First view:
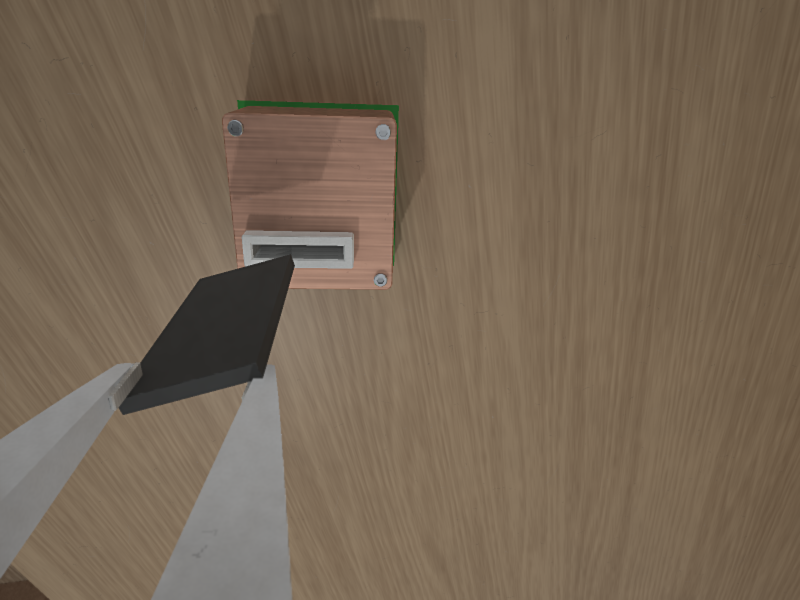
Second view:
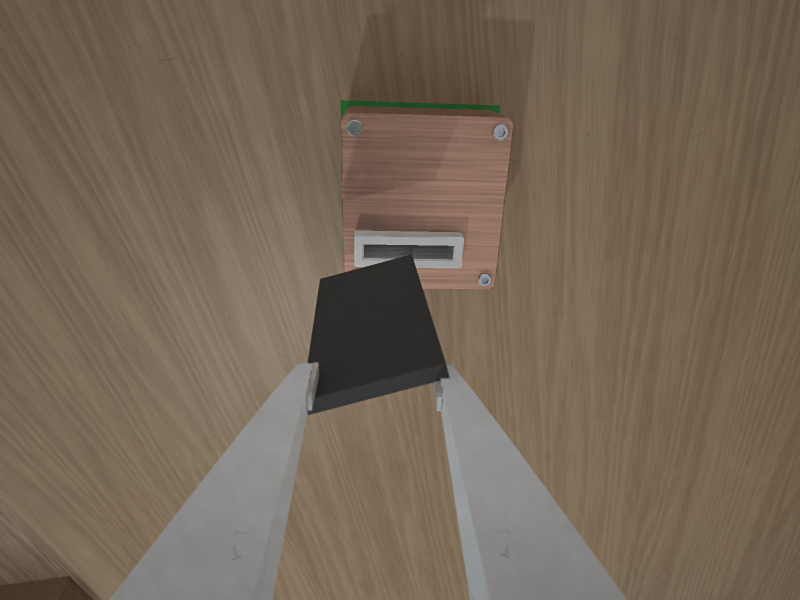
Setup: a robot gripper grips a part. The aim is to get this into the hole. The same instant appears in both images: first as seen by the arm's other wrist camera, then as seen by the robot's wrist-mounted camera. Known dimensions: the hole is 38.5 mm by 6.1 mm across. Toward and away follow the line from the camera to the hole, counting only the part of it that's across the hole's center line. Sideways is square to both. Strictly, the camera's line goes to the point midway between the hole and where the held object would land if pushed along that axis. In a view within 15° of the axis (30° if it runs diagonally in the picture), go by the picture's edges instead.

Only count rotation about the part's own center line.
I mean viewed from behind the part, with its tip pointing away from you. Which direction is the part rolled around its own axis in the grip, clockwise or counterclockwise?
counterclockwise
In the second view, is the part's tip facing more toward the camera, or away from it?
away
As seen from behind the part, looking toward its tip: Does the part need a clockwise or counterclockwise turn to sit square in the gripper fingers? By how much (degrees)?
clockwise, 16 degrees
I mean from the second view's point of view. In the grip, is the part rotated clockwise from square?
no
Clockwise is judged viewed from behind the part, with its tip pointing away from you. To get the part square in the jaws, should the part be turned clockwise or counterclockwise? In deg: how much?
clockwise, 16 degrees
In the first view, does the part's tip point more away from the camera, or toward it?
away
